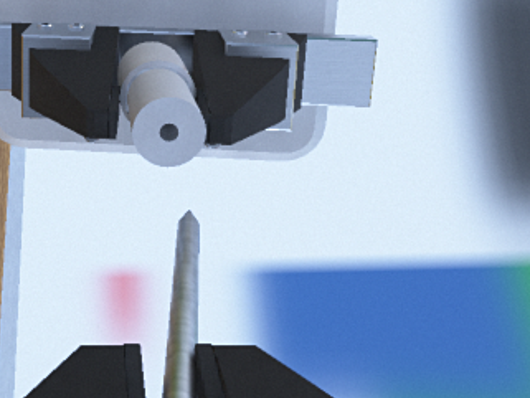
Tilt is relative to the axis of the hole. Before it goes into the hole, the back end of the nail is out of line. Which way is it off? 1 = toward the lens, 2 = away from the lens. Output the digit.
1
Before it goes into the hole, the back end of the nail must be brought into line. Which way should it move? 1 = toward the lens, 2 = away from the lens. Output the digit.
2
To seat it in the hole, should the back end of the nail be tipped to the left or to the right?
right
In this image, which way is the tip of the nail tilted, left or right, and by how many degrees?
Right, 9 degrees
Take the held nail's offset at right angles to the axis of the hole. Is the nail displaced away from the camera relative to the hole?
Yes
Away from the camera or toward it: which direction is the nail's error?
Away from the camera.
